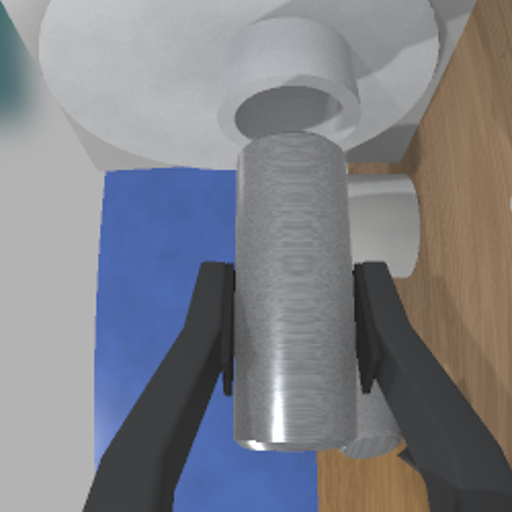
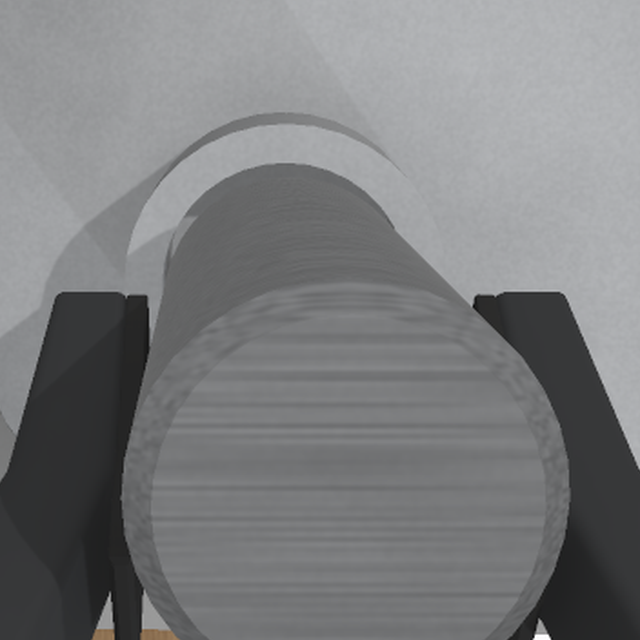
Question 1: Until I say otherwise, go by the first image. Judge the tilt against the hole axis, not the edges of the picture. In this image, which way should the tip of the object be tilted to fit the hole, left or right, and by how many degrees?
Left, 2 degrees
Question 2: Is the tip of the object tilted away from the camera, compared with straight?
No
